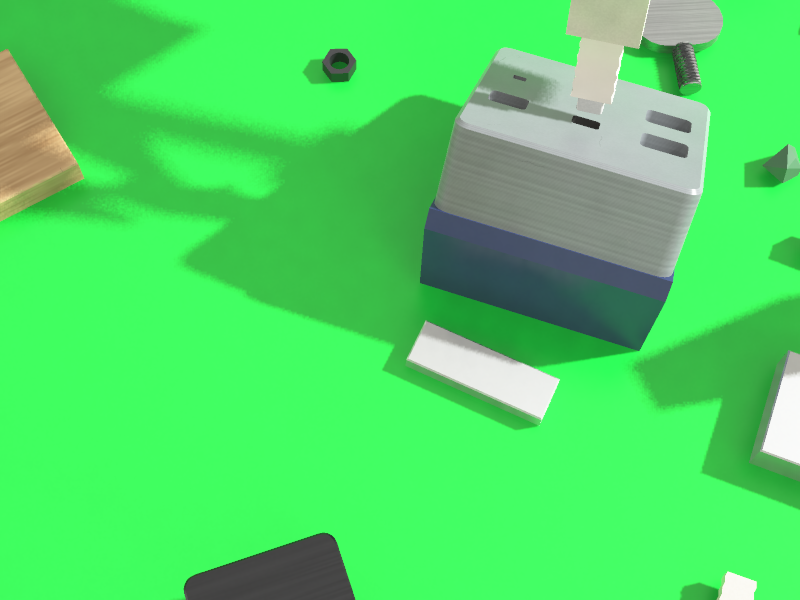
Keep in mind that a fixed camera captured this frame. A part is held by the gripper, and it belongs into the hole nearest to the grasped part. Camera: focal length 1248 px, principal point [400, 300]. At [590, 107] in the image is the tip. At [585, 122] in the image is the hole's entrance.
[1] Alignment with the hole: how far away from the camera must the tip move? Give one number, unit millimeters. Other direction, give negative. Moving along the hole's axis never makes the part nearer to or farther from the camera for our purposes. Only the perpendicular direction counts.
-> -0.1

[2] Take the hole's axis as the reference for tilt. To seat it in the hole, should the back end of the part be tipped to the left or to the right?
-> right

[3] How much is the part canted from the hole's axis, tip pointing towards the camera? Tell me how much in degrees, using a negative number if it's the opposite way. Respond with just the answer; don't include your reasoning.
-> -17.9

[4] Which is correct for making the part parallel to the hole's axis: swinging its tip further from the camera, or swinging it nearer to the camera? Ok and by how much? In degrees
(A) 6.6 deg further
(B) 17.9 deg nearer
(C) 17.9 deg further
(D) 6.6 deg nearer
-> B

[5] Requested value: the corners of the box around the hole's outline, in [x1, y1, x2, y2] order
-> [570, 114, 600, 130]

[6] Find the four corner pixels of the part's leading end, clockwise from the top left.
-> [579, 99], [603, 104], [600, 115], [576, 110]

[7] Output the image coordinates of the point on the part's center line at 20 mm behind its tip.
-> [598, 63]

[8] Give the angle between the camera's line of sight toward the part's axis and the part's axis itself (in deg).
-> 52.0

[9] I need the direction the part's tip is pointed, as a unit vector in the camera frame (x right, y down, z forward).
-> [-0.04, 0.67, 0.74]

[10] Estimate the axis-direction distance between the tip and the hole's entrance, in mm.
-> 6.1

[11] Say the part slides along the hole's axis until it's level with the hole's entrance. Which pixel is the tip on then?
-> [585, 122]
